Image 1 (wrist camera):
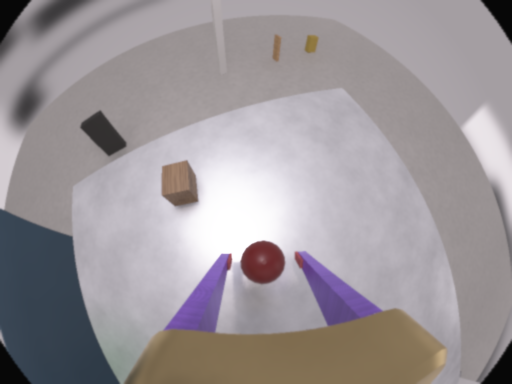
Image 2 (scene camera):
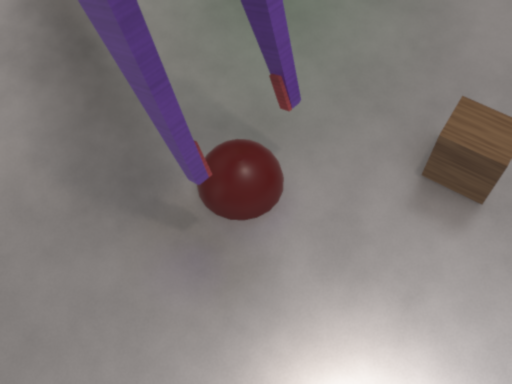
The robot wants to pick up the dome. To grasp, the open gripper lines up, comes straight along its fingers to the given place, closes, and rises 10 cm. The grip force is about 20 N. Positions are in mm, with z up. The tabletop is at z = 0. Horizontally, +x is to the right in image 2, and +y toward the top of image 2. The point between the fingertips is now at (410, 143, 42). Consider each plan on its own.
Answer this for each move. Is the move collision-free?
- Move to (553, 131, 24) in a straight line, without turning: No.
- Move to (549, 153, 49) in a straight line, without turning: Yes.
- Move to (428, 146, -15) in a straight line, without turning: No.
